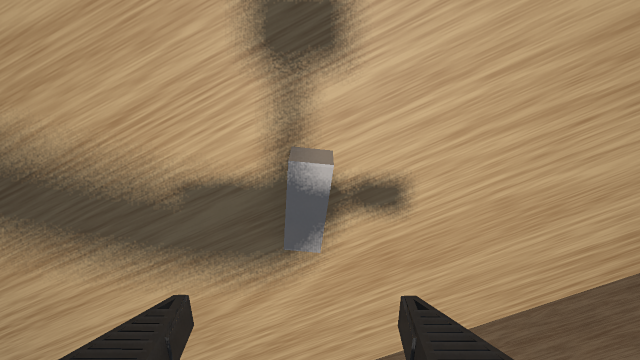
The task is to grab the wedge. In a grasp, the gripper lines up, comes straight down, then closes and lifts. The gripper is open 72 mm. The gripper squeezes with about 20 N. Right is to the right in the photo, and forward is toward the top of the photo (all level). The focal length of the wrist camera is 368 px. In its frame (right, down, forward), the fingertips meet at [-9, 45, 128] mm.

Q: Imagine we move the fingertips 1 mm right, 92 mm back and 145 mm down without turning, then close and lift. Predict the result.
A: The fingers miss it, and close on air.

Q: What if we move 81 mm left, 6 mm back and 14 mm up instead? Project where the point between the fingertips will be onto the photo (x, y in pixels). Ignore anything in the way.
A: [40, 356]

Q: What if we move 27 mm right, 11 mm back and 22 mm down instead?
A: [363, 291]

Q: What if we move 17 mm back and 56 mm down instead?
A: [303, 257]

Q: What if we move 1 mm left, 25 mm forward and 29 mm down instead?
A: [296, 206]
